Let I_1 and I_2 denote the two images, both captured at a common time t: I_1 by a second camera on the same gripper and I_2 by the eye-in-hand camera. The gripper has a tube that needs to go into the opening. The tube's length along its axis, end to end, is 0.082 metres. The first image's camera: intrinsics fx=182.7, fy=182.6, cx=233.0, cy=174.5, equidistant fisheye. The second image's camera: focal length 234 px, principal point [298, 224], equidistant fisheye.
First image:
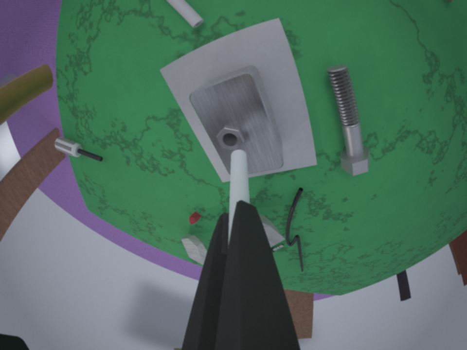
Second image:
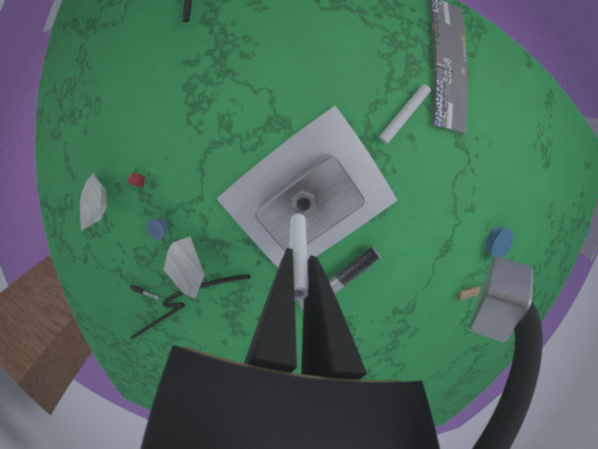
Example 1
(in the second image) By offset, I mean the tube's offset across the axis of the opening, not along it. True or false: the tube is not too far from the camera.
False
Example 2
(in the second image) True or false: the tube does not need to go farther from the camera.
True
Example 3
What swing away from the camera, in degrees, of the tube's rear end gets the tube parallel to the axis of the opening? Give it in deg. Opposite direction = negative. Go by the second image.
-10
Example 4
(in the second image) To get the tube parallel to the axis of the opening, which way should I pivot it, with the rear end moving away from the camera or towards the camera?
towards
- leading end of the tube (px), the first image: [238, 155]
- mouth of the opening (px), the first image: [229, 139]
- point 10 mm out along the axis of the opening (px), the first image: [227, 146]
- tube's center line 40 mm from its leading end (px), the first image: [239, 195]
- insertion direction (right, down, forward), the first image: [0.17, -0.66, 0.73]
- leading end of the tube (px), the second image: [298, 220]
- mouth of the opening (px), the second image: [303, 204]
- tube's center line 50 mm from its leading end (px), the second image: [297, 257]
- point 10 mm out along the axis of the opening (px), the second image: [303, 207]
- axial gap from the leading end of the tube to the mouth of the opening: 11 mm
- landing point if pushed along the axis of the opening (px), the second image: [298, 215]
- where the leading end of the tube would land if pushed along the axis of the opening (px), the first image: [240, 148]
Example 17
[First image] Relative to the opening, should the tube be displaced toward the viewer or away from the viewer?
Toward the viewer
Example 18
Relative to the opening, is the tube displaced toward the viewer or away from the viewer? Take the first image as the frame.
Away from the viewer
